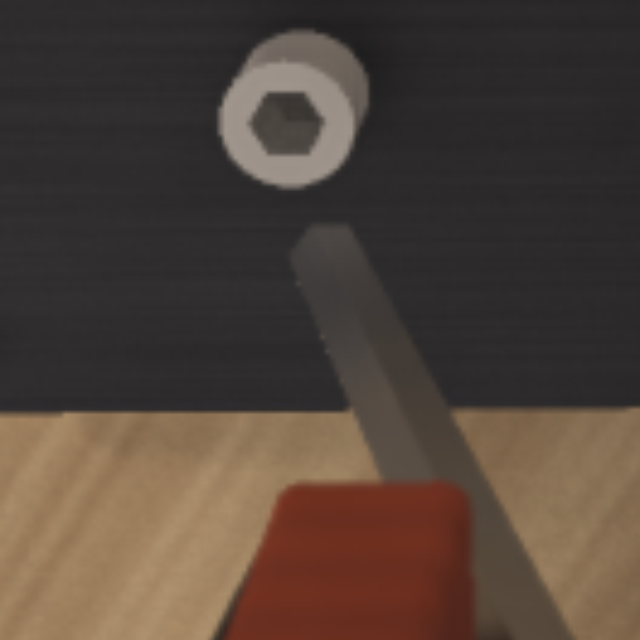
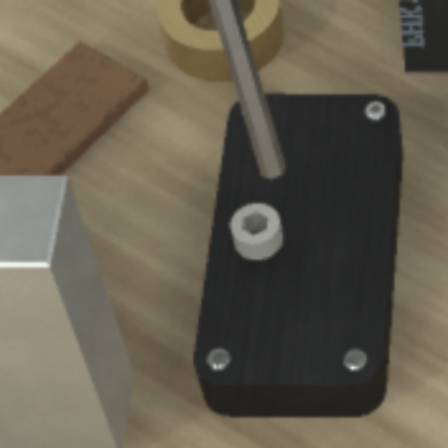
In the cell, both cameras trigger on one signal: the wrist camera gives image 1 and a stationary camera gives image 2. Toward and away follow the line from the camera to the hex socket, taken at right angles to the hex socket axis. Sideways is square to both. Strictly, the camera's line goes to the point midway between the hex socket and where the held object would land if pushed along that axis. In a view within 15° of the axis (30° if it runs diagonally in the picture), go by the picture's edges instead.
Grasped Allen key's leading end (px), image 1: [324, 256]
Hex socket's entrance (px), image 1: [287, 124]
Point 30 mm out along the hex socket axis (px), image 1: [176, 334]
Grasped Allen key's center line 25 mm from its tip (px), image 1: [385, 383]
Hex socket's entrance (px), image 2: [255, 223]
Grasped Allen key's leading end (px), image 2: [274, 172]
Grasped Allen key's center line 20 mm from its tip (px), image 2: [250, 92]
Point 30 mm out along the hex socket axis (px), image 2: [237, 139]
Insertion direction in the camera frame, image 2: [0.00, 0.63, 0.78]
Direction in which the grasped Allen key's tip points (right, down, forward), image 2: [0.17, 0.85, 0.51]
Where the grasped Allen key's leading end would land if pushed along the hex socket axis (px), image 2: [280, 204]
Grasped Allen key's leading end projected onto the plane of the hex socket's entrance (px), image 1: [355, 181]

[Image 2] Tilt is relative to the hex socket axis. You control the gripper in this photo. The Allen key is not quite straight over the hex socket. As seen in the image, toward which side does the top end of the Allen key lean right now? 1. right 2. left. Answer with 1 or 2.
2

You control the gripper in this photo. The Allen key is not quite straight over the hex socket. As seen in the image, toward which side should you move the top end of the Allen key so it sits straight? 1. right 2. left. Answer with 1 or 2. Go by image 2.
1

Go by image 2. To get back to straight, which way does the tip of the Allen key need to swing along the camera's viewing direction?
Away from the camera

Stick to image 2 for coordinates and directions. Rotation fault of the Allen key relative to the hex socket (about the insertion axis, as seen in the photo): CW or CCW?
CW

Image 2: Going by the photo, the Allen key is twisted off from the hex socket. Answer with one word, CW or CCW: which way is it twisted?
CW

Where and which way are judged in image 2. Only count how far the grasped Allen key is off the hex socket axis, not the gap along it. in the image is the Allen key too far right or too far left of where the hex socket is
too far right

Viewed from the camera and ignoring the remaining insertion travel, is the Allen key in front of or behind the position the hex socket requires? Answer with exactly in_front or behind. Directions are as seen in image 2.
behind

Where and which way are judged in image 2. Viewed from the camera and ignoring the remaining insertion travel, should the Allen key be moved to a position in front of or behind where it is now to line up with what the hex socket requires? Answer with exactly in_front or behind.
in_front
